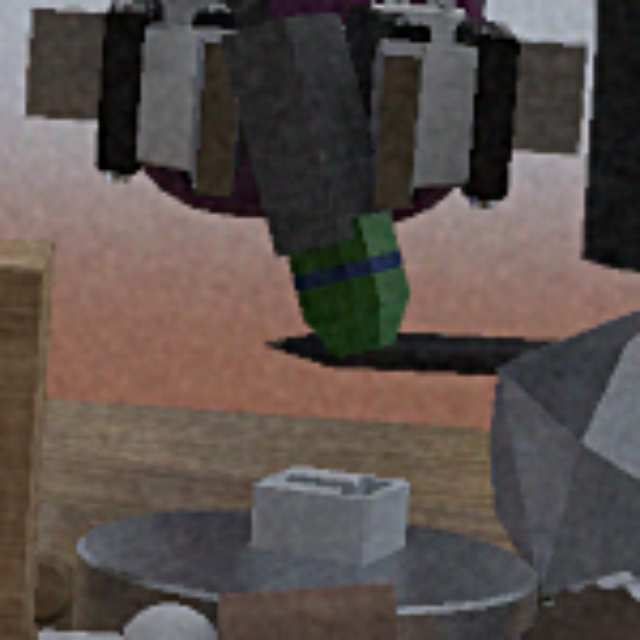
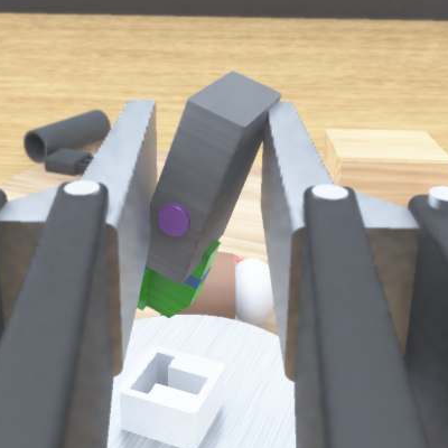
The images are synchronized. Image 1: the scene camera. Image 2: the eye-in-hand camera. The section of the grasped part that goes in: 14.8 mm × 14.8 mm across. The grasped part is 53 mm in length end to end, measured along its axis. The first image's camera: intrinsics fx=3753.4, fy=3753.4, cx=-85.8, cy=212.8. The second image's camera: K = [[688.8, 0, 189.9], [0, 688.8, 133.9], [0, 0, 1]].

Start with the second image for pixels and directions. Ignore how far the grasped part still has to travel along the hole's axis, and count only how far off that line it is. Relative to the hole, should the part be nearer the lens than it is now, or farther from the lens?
Farther

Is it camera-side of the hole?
Yes.

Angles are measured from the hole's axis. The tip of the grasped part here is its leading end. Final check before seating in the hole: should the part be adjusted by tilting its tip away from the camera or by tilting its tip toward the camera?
It should be adjusted by tilting its tip 9° toward the camera.

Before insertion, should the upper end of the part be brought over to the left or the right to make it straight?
left

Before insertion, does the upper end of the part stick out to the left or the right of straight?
right

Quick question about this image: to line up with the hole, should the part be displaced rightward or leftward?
It should be displaced rightward.

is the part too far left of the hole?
yes
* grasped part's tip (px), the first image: [363, 350]
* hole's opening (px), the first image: [332, 482]
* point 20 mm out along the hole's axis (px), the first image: [340, 358]
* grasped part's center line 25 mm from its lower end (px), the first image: [324, 197]
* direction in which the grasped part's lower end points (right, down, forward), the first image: [0.25, 0.97, -0.03]
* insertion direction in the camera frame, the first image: [-0.05, 0.99, 0.12]
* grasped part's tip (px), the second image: [156, 305]
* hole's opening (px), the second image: [173, 377]
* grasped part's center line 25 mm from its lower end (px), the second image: [191, 215]
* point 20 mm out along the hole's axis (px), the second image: [173, 302]
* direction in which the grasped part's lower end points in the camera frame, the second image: [-0.31, 0.86, 0.41]
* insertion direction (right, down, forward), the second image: [-0.01, 0.95, 0.30]
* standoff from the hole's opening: 21 mm
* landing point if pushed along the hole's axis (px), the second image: [156, 384]
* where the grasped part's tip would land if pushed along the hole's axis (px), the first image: [355, 480]

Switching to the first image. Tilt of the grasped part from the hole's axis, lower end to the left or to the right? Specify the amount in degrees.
right, 18°
